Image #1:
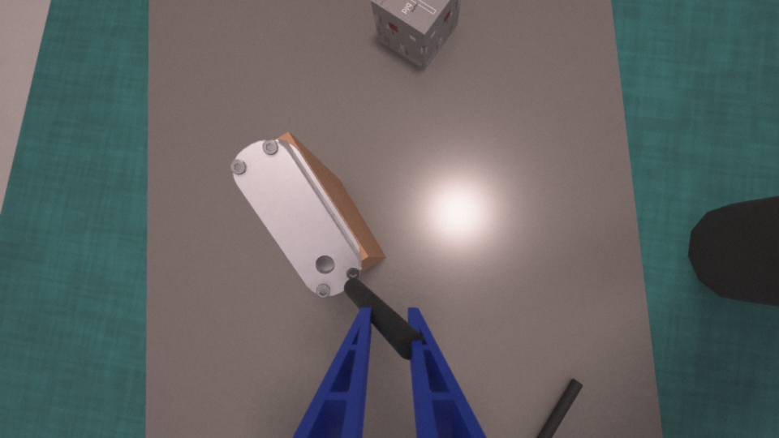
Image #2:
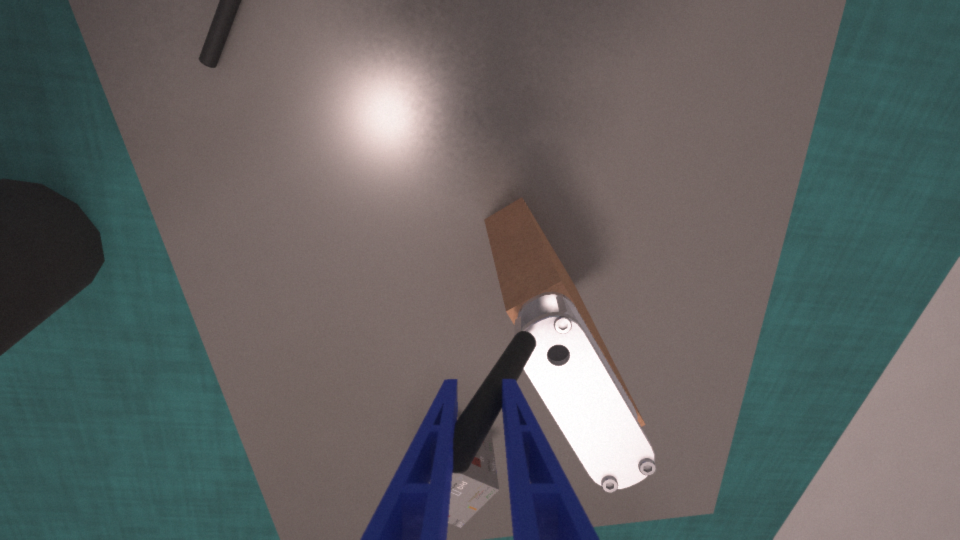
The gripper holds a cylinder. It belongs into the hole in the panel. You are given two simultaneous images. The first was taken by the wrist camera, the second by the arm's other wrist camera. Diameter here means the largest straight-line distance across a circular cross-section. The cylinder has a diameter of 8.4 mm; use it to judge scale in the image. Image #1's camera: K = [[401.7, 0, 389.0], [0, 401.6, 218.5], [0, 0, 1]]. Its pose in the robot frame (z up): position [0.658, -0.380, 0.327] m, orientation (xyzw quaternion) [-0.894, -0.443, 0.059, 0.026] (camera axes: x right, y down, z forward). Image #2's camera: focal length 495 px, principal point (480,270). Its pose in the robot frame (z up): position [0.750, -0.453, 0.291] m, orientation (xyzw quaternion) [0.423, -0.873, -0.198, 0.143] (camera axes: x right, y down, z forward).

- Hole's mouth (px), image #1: (325,264)
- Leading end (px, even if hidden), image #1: (352,287)
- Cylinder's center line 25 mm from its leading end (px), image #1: (368,303)
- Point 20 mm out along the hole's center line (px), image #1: (321,278)
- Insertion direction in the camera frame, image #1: [-0.08, -0.17, 0.98]
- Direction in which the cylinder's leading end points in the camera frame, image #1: [-0.33, -0.09, 0.94]
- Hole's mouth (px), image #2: (558,355)
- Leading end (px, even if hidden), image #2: (525,341)
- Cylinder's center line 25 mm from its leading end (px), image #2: (505,373)
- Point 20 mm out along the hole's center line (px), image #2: (562,378)
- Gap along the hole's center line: 8.0 mm
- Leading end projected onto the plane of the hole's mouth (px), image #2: (525,333)
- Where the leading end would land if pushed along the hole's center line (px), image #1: (352,281)
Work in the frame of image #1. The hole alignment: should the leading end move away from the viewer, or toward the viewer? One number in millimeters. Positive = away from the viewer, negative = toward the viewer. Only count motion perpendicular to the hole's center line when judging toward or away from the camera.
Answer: -6.2
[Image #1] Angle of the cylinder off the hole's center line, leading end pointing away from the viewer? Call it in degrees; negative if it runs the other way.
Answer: 6.7
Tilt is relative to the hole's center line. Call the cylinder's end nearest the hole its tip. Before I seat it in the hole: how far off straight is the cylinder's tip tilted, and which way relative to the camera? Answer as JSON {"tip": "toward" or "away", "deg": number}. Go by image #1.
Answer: {"tip": "away", "deg": 6.7}
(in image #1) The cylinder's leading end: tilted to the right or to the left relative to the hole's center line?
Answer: Left
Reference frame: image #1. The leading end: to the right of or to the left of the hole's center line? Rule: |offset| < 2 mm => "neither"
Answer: Right
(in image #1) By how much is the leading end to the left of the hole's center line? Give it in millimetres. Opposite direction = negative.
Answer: -13.6
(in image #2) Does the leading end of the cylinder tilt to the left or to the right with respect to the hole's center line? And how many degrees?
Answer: 15.2 deg right
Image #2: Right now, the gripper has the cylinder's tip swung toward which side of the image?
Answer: Right
